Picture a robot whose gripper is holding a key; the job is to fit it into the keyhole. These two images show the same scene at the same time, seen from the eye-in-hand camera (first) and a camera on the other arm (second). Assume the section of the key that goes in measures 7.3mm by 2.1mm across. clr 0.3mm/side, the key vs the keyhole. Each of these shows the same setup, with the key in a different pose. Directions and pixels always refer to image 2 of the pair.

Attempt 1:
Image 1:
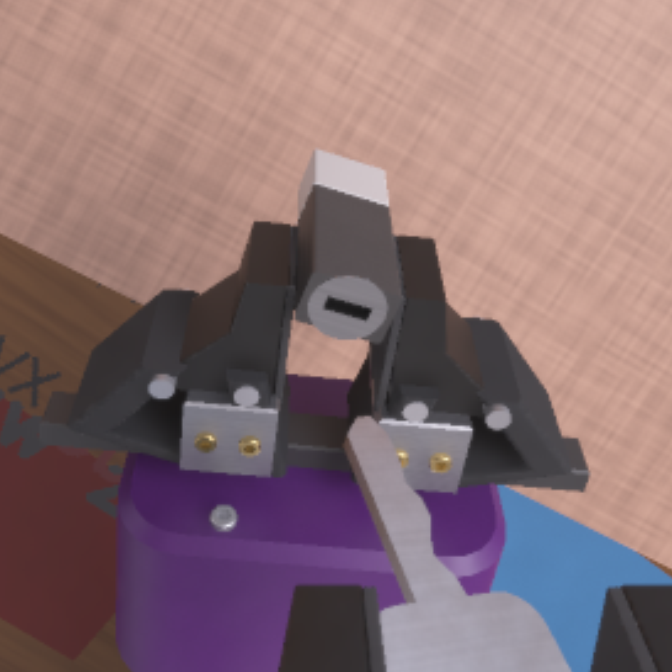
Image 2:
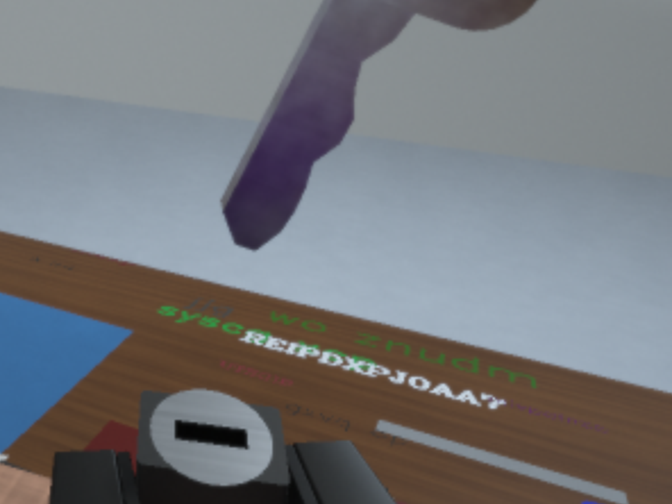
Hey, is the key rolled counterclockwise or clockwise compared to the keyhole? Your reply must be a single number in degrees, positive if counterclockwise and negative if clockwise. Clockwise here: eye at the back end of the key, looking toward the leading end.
3
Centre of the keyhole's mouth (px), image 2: (210, 434)

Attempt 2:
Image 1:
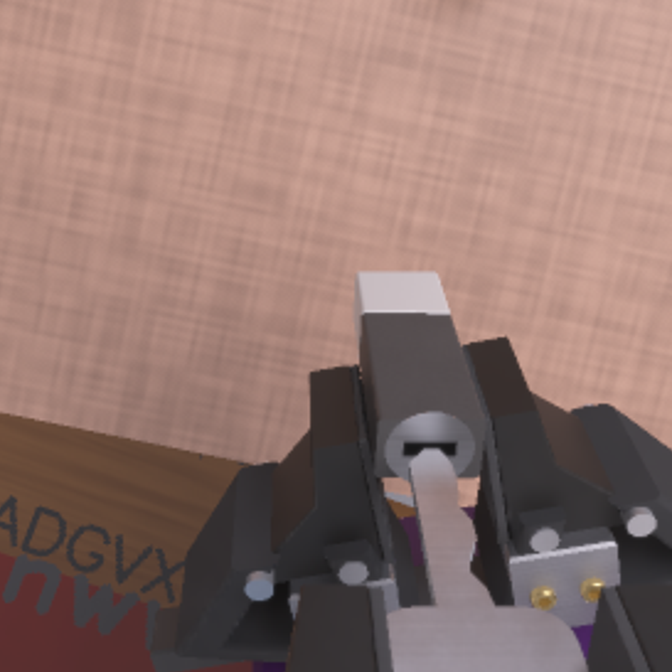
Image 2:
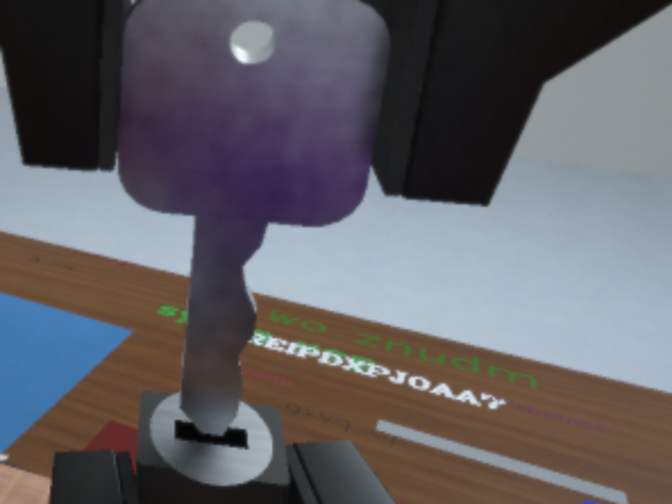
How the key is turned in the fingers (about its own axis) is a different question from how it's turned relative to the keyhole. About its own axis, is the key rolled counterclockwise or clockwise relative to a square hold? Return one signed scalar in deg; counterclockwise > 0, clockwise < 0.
0
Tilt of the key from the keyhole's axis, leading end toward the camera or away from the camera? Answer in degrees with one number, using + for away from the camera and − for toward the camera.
0
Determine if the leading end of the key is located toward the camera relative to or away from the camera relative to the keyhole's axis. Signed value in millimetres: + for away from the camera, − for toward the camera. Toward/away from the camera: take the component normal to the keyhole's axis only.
0.0
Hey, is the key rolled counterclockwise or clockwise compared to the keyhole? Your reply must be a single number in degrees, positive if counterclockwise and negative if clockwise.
0
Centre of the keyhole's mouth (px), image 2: (210, 434)

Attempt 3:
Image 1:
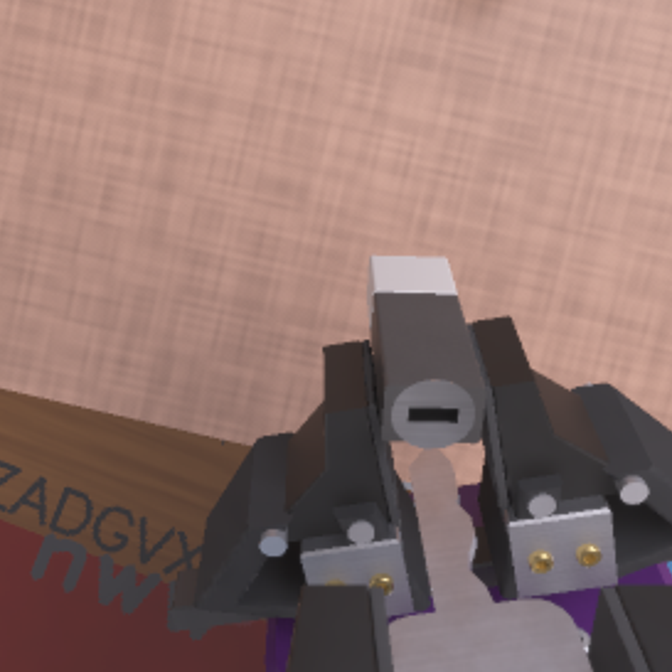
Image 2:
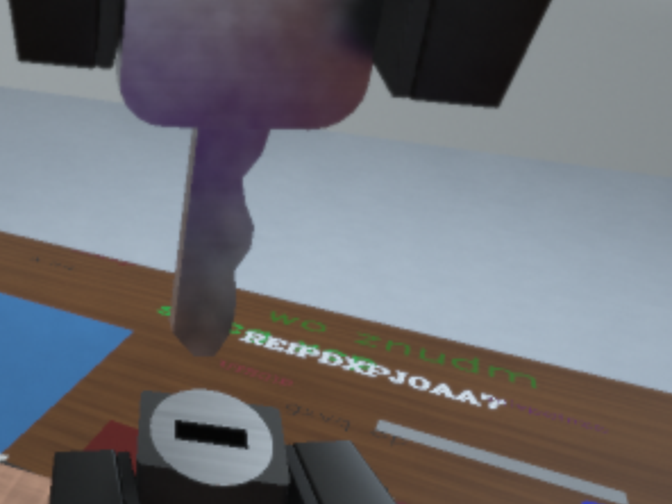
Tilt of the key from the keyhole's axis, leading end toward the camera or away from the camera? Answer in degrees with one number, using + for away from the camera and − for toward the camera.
0
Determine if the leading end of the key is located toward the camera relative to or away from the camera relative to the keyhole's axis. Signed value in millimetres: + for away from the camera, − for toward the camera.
0.9
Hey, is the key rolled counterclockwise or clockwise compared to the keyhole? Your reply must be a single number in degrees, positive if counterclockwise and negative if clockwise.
11
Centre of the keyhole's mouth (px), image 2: (210, 434)
